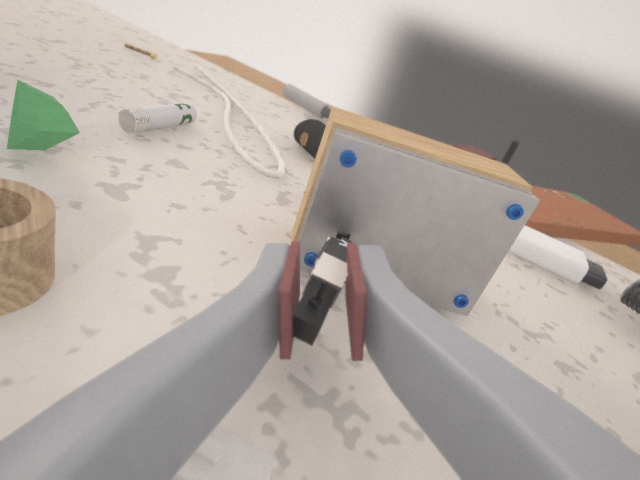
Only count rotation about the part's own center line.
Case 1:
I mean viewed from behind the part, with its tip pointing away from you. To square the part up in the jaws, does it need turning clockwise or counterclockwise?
Counterclockwise
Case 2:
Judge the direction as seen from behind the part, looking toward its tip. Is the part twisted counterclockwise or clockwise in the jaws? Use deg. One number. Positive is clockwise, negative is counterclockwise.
20.3
